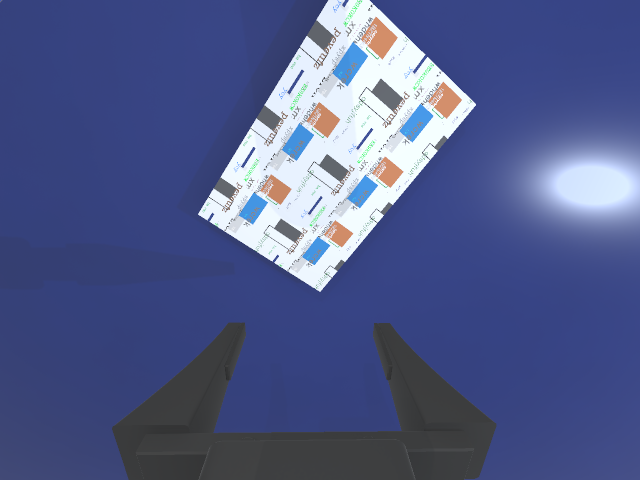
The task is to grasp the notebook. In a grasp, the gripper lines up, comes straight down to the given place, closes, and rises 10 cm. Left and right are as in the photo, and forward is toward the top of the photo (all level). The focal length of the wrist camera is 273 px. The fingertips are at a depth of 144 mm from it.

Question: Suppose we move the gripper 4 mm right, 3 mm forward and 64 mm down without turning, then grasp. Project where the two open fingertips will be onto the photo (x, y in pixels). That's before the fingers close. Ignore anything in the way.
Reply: (270, 269) and (360, 270)

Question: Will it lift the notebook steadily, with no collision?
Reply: No.
